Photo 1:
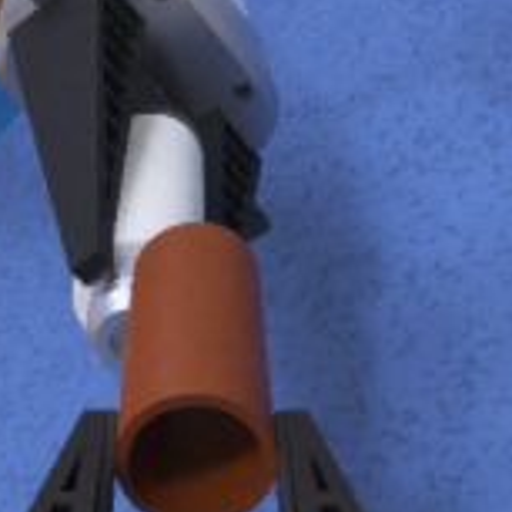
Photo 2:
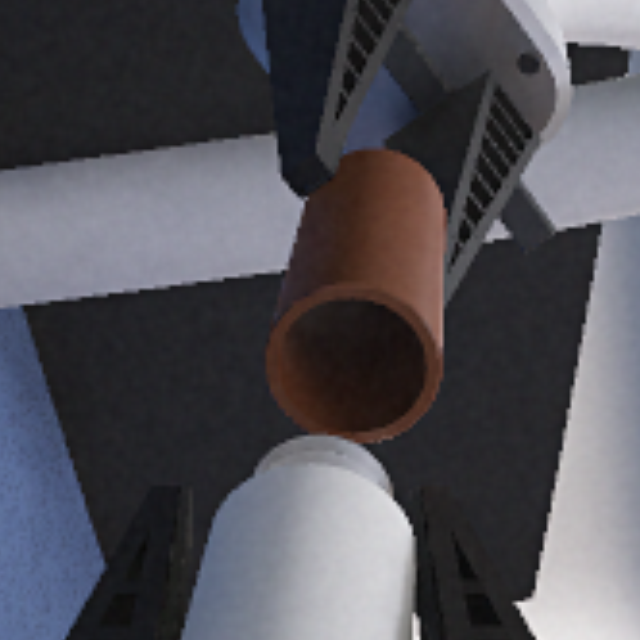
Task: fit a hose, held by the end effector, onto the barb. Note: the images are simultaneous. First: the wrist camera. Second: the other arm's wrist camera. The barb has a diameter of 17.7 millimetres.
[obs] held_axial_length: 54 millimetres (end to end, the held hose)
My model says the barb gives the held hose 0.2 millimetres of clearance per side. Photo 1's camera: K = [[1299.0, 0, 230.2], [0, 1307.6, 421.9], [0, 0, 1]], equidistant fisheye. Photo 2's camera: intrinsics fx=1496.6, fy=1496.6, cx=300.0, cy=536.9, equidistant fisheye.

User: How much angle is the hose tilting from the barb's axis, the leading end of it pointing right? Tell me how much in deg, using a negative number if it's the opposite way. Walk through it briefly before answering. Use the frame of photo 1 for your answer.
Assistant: Leading end at [196, 280]
50 mm back along its center line: [195, 445]
If it were straight, that would be at [195, 445]
The difference has a component of 0.0 px left
At about 7.44 px/mm, that's 0.0 / 7.44 = 0.0 mm
Its rear end leans asin(0.0 / 50) = 0° that way
=> 0
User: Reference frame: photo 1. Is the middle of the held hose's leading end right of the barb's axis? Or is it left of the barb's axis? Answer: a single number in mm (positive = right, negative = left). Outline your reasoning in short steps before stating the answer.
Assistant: Leading end at [196, 280], barb at [134, 342]
Gap along the axis ≈ 0.6 mm
Pushed straight on, it lands at [196, 278]
Its miss has a component of 58.7 px right
Scale that way ≈ 5.87 px/mm
Offset = 58.7 / 5.87 = 10.0 mm
=> 10.0
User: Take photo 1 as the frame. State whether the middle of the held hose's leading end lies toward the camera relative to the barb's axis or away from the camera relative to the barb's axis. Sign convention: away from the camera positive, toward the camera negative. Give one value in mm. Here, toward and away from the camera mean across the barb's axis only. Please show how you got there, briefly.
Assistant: Photo 1: leading end at [196, 280], barb at [134, 342]
Photo 2: leading end at [352, 366], barb at [323, 482]
Let g be the gap along the axis, d the offset away from photo 1's camera, and s the offset to the right in photo 1
s ≈ 10.0 mm
In photo 1 it looks -11.4 mm out along the axis: 0.49 g + 0.87 d - 0.04 s = -11.4
In photo 2 it looks 14.3 mm out along the axis: 0.5 g - 0.64 d + 0.58 s = 14.3
Solving: g = 0.5 mm, d = -12.9 mm
=> -12.9
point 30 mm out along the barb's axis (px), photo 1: [126, 438]
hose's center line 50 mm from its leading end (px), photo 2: [373, 224]
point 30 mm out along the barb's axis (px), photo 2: [340, 378]
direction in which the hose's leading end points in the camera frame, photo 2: [-0.09, 0.53, -0.84]
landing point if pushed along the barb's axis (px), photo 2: [351, 368]
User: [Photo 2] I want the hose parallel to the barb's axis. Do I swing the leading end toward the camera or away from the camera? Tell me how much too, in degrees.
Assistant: 0°
